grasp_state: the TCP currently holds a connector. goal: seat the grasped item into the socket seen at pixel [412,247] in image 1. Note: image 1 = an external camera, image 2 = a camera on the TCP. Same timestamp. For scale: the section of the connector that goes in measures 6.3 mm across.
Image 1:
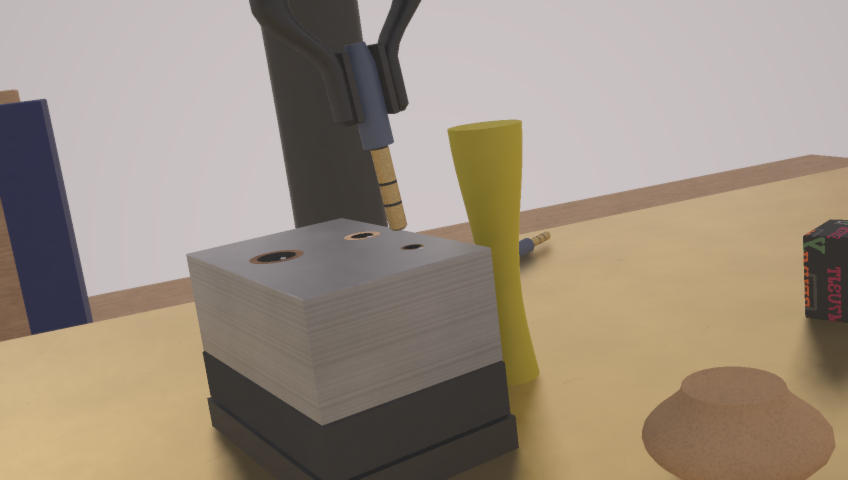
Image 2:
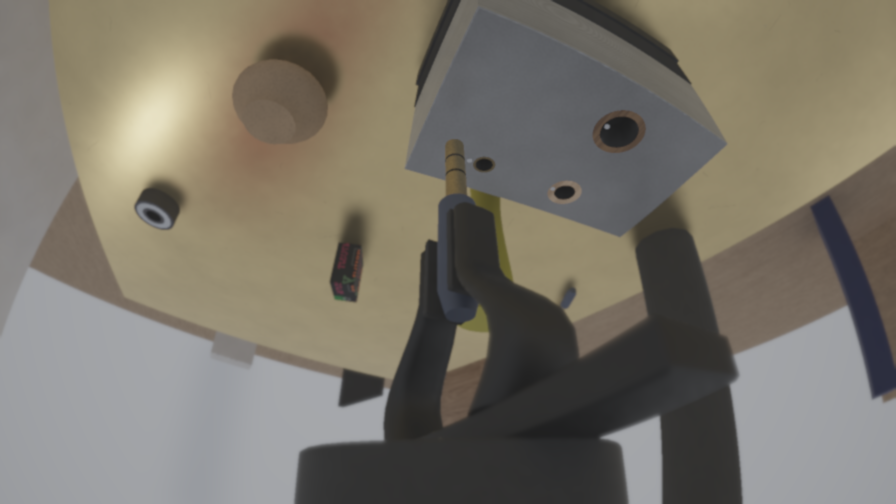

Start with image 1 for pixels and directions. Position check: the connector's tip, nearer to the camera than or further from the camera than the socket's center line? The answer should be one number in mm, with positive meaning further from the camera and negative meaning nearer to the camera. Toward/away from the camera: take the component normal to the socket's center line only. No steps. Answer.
-23.5

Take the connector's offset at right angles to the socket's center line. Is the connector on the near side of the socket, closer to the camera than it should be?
Yes

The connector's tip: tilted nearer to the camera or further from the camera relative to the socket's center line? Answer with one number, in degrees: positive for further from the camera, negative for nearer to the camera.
2

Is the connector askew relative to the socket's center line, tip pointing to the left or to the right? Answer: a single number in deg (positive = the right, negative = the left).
6

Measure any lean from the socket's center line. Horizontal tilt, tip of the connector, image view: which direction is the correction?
Left

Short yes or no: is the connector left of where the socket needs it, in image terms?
Yes

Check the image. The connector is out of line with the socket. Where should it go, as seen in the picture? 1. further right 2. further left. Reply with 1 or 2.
1
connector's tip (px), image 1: (399, 229)
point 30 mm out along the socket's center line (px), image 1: (402, 168)
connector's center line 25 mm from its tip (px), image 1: (382, 159)
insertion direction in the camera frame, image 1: [0.12, 0.97, 0.21]
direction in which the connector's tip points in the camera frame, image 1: [0.22, 0.94, 0.25]
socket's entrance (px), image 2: (484, 164)
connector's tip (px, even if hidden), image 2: (454, 144)
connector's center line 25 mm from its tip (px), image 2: (456, 195)
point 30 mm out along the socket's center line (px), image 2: (485, 225)
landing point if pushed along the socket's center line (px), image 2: (455, 122)
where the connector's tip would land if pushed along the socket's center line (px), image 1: (403, 262)
